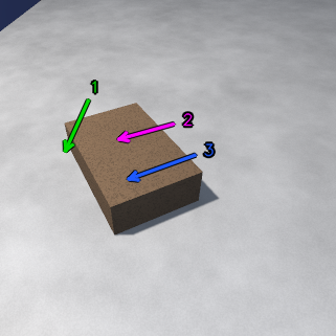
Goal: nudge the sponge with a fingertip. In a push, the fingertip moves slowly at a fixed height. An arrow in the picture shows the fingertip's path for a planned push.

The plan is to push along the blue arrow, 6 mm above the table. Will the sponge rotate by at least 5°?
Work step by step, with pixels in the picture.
The push goes from [195, 155] to [129, 178].
In the picture, it goes mostly left.
The center of mass is at [127, 159]. Projected to the push's height, it's at [127, 166].
The push's line passes below the center of mass.
Pushing left, below the center of mass, turns it clockwise.
Answer: Yes
